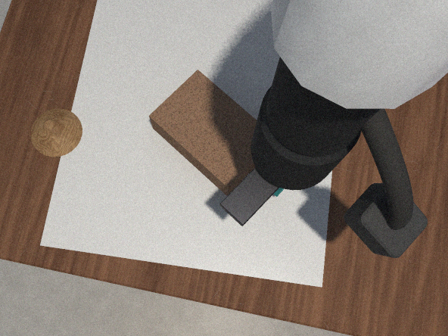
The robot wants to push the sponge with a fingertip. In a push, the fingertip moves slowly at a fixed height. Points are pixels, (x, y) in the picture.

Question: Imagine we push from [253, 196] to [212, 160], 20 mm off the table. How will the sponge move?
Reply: It slides, and turns clockwise by about 15° (seen from above).
